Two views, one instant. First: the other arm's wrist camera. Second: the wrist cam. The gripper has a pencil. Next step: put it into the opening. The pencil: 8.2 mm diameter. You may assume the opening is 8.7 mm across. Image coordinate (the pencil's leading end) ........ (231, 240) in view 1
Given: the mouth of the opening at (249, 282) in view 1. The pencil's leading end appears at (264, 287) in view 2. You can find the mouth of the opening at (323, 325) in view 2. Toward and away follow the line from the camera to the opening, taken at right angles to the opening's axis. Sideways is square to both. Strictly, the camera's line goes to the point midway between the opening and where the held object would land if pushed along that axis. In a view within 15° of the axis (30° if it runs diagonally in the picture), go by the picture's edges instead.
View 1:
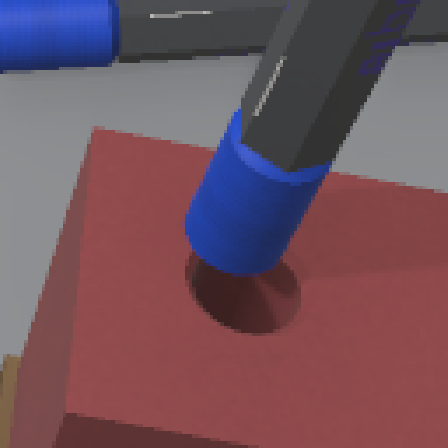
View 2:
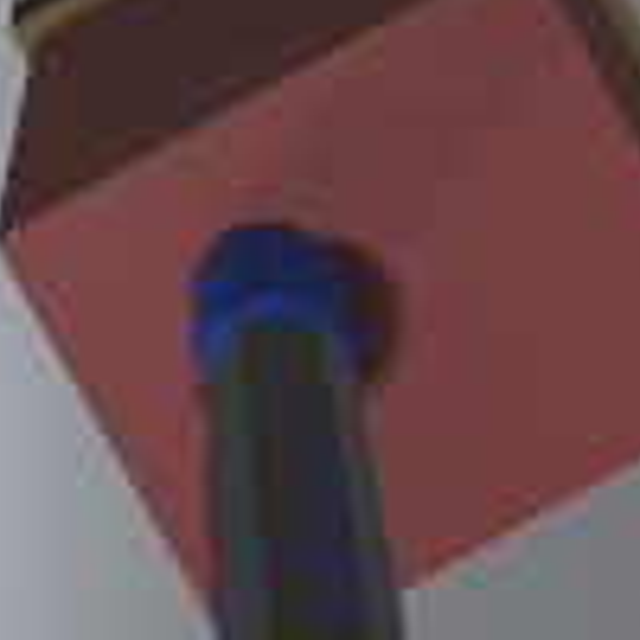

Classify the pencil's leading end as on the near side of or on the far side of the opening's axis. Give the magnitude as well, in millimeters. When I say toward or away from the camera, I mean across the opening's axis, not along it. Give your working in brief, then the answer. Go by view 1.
View 1: leading end at (231, 240), opening at (249, 282)
View 2: leading end at (264, 287), opening at (323, 325)
Let g be the gap along the axis, d the offset away from view 1's camera, and s the offset to the right in view 1
s ≈ -2.6 mm
In view 1 it looks 2.5 mm out along the axis: 0.64 g + 0.77 d + 0.01 s = 2.5
In view 2 it looks -2.1 mm out along the axis: 0.38 g - 0.91 d - 0.18 s = -2.1
Solving: g = 0.4 mm, d = 3.0 mm
Answer: Far side, 3.0 mm
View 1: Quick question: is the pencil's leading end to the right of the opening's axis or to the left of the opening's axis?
Left
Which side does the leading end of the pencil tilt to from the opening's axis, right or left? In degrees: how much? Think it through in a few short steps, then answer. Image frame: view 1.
Leading end at (231, 240)
20 mm back along its center line: (315, 75)
If it were straight, that would be at (299, 73)
The difference has a component of 15.0 px right
At about 13.97 px/mm, that's 15.0 / 13.97 = 1.1 mm
Its rear end leans asin(1.1 / 20) = 3° that way, so its leading end points left
Answer: Left, 3 degrees
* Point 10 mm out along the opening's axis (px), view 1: (283, 203)
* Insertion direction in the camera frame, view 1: [-0.13, 0.59, 0.79]
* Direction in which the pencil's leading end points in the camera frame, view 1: [-0.19, 0.59, 0.79]
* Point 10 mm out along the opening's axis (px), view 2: (326, 402)
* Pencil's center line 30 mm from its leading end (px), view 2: (295, 520)
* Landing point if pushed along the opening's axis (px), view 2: (264, 285)
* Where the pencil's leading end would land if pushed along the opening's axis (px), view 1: (230, 243)
